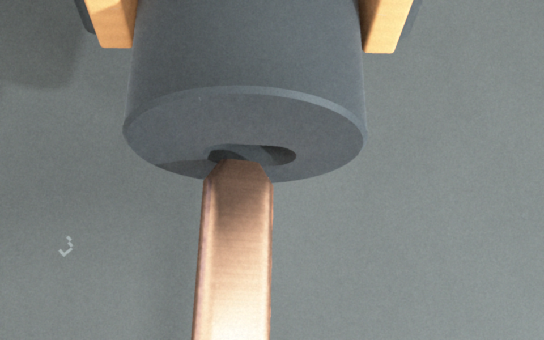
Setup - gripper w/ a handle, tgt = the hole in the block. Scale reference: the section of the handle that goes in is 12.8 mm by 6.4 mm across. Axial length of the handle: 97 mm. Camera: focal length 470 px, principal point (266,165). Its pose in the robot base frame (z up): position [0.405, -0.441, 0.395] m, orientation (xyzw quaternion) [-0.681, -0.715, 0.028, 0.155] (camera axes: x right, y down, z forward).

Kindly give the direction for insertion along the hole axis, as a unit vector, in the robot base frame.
[-1.00, 0.00, -0.08]
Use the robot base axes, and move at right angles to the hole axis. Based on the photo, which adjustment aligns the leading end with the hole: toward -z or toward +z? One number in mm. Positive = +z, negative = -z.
+4
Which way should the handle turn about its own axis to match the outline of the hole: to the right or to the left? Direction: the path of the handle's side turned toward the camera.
Left
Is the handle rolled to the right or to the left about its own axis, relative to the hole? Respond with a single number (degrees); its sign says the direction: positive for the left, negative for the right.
-8
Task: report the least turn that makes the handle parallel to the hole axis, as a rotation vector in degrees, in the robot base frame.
[0, 0, 1]
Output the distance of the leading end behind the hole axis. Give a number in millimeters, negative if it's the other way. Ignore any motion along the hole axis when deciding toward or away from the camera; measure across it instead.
+4
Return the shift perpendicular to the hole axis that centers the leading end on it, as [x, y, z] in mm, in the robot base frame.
[-0.3, 1.3, 3.9]
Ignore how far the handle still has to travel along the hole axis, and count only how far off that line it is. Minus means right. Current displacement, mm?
2 mm
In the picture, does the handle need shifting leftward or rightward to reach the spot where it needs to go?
It needs shifting rightward.
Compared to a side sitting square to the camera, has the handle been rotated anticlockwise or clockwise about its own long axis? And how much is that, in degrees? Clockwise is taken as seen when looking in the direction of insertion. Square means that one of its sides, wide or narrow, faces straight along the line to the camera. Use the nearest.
Clockwise, 10°
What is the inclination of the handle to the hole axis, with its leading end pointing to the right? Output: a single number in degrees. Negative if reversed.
+1
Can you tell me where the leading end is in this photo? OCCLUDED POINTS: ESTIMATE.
(239,163)
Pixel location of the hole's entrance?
(249,155)
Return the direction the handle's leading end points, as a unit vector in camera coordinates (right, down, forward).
[0.03, -0.94, 0.35]
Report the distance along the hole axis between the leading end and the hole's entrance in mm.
0 mm
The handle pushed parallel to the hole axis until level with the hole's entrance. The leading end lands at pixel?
(239,162)
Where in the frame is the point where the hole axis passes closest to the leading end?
(249,156)
